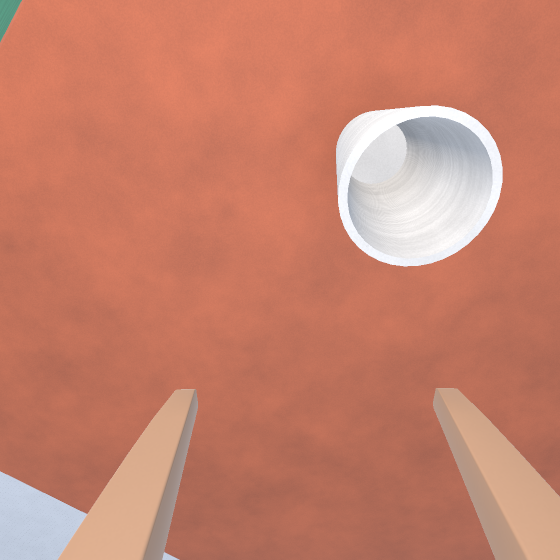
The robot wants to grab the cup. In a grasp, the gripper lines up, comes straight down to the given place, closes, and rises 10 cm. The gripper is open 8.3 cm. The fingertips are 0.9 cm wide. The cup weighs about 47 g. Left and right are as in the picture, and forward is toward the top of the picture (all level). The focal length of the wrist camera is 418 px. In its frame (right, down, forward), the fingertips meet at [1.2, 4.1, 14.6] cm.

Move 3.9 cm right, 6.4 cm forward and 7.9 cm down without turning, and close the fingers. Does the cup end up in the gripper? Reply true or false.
true

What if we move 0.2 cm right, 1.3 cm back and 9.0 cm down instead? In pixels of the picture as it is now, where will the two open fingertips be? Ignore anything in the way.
[232, 302] and [381, 301]

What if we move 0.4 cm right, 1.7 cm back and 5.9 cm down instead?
[230, 340] and [398, 339]

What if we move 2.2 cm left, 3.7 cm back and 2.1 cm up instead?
[133, 519] and [373, 519]

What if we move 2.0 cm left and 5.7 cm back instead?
[162, 501] and [363, 501]

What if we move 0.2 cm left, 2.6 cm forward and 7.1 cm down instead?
[215, 250] and [390, 249]

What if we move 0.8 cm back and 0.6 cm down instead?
[200, 402] and [424, 401]

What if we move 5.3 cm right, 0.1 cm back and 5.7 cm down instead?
[330, 316] and [507, 314]
